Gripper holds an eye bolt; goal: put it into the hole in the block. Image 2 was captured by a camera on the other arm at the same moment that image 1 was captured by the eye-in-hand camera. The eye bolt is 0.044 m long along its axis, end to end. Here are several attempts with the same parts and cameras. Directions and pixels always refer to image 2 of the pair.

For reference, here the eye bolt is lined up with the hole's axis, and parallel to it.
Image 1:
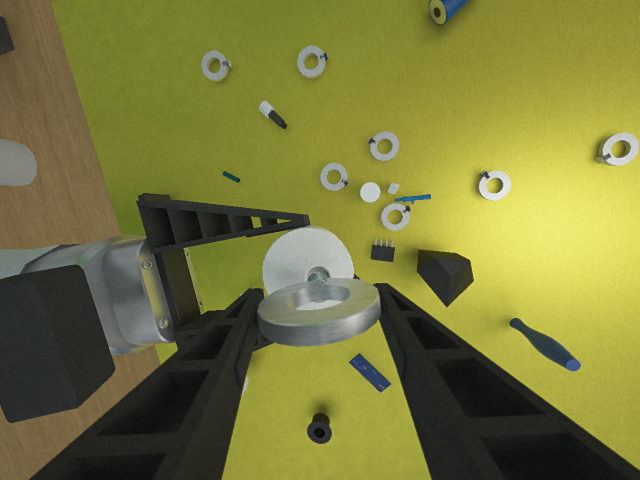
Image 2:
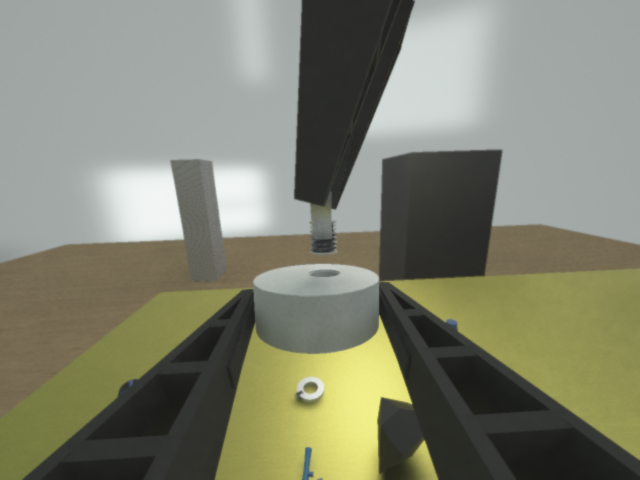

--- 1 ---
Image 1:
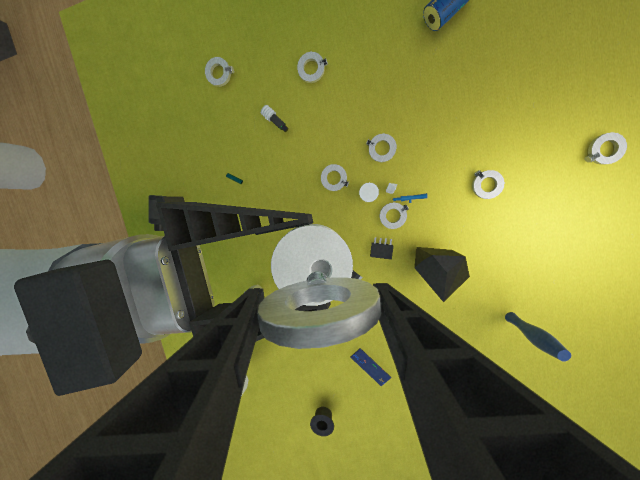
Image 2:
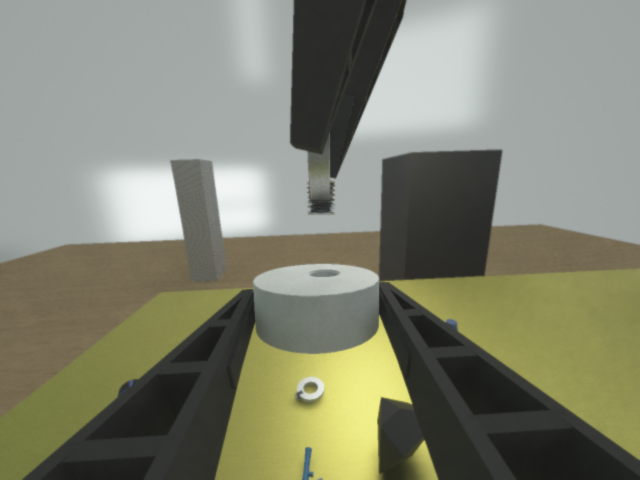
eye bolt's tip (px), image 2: [321, 215]
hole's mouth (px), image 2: [323, 273]

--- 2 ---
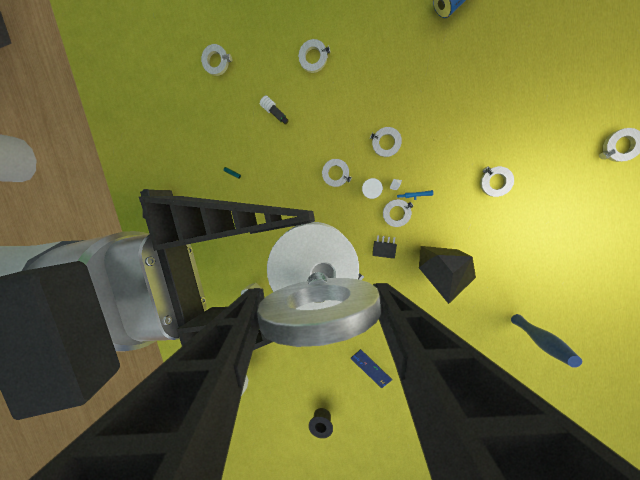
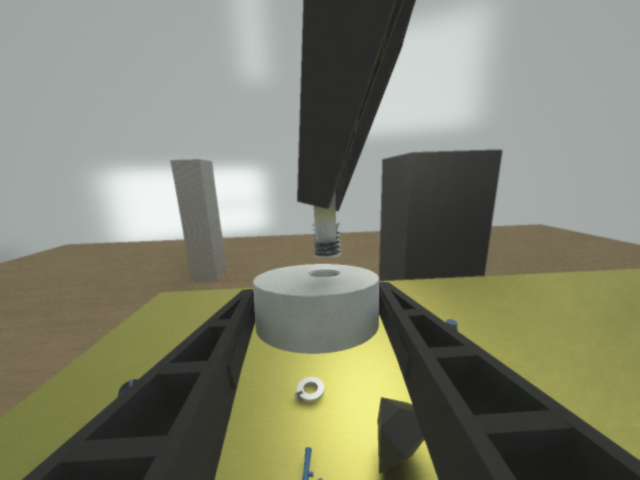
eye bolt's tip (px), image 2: [327, 255]
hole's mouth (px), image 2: [323, 273]
